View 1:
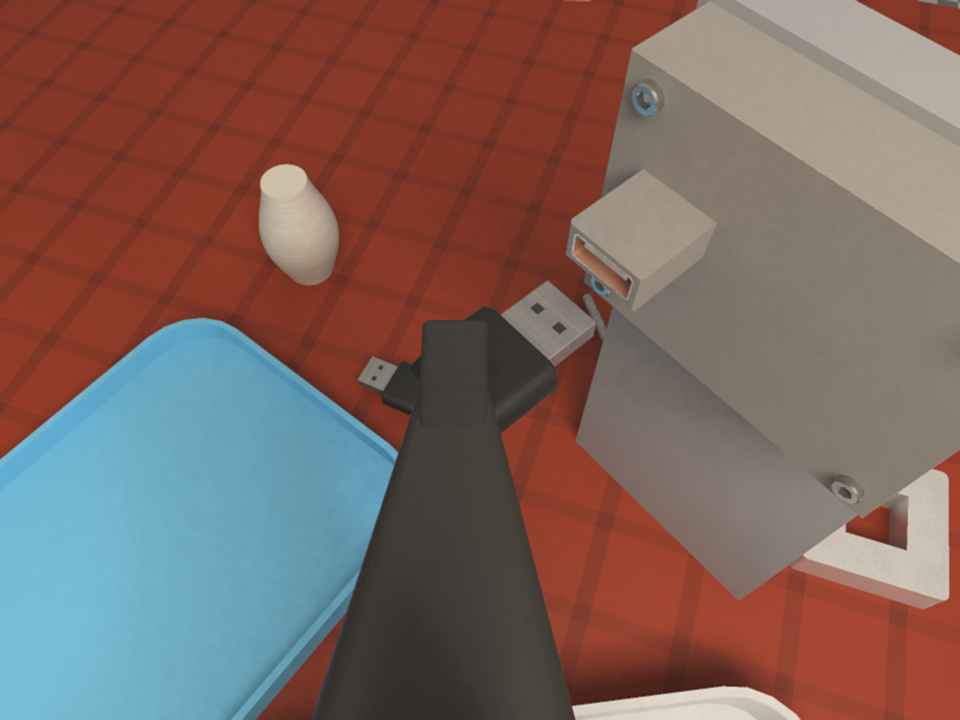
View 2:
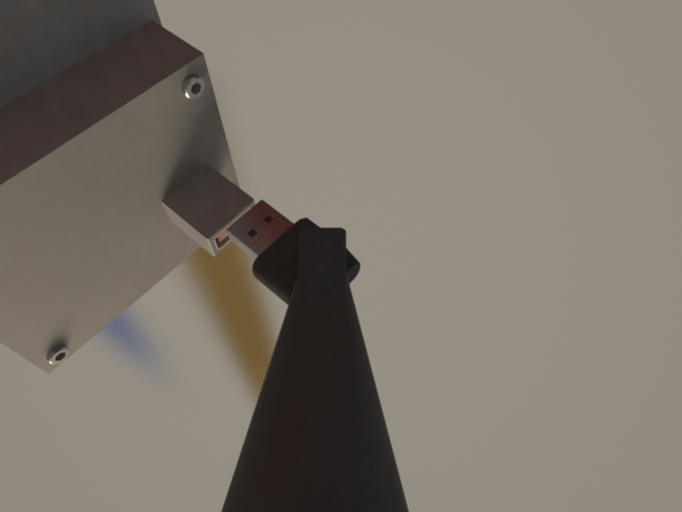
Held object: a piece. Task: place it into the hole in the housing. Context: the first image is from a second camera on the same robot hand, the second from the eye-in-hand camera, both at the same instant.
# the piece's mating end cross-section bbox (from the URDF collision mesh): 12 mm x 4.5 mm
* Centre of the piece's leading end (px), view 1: [570, 307]
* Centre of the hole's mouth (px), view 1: [601, 266]
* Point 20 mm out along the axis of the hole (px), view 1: [512, 332]
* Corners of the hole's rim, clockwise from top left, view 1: [576, 234], [632, 280], [626, 299], [572, 254]
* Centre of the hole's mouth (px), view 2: [234, 228]
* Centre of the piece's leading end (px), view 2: [245, 218]
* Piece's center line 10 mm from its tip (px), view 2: [274, 241]
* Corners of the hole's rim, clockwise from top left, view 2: [214, 238], [250, 208], [253, 219], [218, 249]
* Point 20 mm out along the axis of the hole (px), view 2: [289, 272]
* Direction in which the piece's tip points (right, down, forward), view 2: [-0.75, -0.57, 0.34]
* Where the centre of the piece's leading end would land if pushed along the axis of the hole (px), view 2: [231, 207]
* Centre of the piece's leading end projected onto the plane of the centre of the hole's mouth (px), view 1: [590, 292]
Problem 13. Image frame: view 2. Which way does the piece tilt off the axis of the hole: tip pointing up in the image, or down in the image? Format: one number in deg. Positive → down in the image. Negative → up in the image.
0
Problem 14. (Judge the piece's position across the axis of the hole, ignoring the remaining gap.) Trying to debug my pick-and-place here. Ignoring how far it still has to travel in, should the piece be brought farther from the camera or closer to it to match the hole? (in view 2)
Farther
